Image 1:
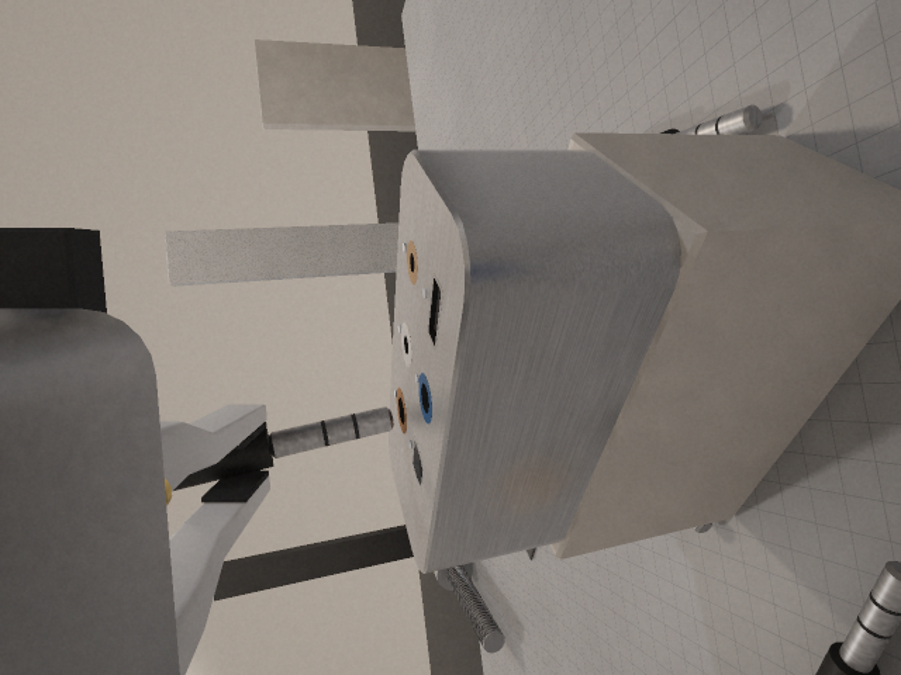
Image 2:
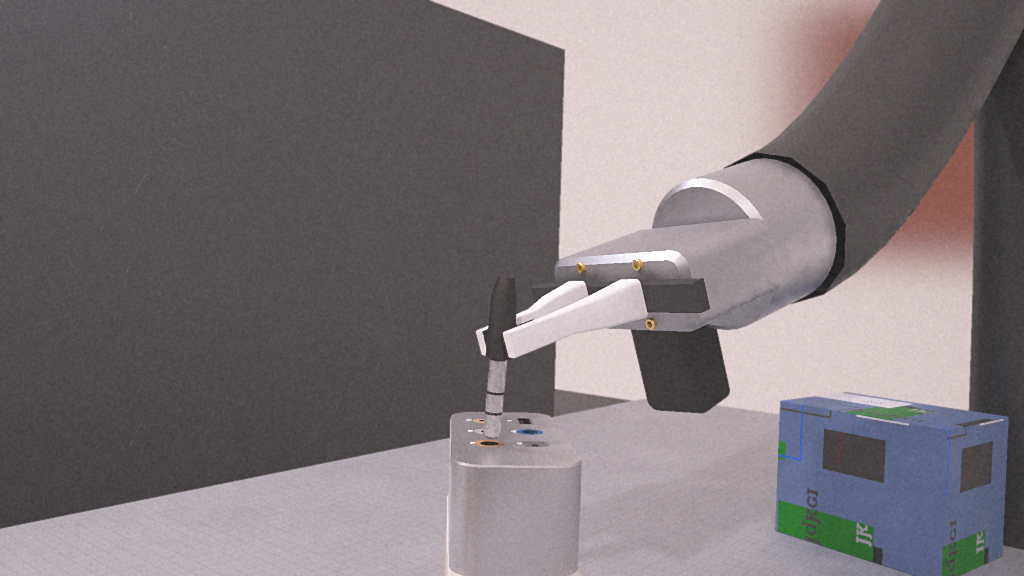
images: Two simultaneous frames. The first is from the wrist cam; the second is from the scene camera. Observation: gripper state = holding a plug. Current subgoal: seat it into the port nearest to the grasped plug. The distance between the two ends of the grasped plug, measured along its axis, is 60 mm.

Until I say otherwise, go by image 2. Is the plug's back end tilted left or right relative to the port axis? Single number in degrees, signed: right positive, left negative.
4
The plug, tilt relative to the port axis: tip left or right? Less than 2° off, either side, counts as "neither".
left
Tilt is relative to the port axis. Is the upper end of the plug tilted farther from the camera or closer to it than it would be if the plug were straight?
closer
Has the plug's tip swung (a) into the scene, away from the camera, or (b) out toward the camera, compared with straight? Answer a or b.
a
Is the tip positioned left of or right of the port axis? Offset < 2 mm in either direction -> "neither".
neither
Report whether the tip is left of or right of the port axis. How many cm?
0.06 cm right
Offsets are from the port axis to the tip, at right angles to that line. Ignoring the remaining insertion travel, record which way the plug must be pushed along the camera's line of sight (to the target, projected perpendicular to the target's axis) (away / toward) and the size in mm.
Away, 1.7 mm
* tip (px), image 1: (391,418)
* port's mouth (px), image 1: (401,410)
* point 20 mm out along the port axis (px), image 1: (321,421)
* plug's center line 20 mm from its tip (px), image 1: (312,436)
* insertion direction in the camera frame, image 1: [0.95, -0.10, 0.28]
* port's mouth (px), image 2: (489,443)
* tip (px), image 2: (491,437)
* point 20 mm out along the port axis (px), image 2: (490,389)
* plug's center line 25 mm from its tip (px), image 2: (497,370)
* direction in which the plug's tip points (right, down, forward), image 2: [-0.10, 0.99, 0.08]
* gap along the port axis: 0.27 cm
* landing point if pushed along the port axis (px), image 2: (490,444)
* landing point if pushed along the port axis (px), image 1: (401,416)
